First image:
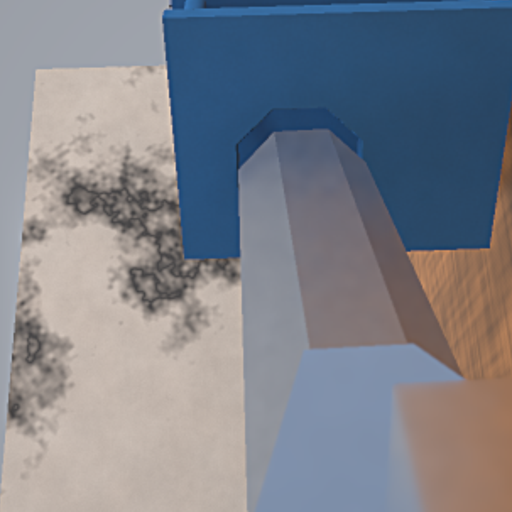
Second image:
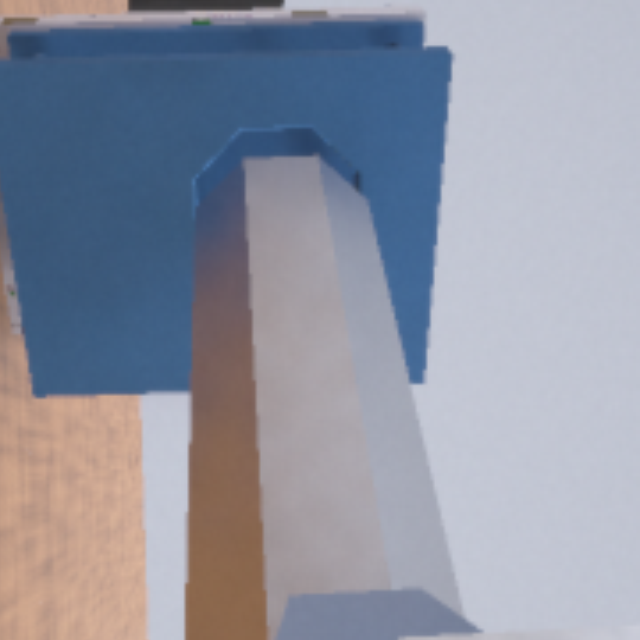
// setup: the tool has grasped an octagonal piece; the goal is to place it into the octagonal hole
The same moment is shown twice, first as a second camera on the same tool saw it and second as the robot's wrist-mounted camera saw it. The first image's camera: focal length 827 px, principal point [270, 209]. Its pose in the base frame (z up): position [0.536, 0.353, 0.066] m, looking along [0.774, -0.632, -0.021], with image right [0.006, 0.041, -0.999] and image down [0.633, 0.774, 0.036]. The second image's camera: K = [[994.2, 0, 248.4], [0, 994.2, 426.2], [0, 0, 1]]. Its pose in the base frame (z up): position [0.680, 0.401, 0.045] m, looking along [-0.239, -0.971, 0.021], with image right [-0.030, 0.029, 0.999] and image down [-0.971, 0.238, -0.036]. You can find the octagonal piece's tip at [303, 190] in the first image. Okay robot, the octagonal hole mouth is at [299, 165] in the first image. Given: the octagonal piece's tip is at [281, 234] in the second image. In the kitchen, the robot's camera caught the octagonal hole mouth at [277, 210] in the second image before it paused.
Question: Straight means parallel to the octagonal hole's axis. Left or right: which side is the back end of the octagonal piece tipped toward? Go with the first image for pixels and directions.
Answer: Right

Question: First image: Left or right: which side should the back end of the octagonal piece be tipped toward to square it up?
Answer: Left

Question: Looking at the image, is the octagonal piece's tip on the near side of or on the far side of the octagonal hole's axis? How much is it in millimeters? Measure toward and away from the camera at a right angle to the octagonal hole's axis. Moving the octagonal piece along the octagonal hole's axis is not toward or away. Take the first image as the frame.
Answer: 0.0 mm

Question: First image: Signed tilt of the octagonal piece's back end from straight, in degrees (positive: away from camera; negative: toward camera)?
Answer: -9°

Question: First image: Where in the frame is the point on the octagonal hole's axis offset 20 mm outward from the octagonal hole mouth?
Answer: [306, 212]

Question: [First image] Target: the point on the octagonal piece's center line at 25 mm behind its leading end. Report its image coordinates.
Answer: [313, 239]

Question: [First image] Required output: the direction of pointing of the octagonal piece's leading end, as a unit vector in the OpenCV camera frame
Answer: [-0.04, -0.38, 0.92]

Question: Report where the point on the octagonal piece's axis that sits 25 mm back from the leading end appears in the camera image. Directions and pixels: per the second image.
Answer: [290, 326]

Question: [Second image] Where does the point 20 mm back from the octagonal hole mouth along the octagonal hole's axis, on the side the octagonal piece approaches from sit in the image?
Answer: [285, 255]

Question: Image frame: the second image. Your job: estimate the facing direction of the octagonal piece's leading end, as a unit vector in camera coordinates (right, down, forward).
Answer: [-0.03, -0.67, 0.74]

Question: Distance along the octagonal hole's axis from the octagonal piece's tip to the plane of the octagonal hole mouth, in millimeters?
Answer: 11.2 mm

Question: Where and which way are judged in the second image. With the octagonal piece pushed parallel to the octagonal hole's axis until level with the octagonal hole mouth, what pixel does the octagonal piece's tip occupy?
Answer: [277, 210]

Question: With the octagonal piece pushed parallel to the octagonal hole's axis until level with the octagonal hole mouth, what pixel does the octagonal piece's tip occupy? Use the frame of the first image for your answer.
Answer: [299, 165]
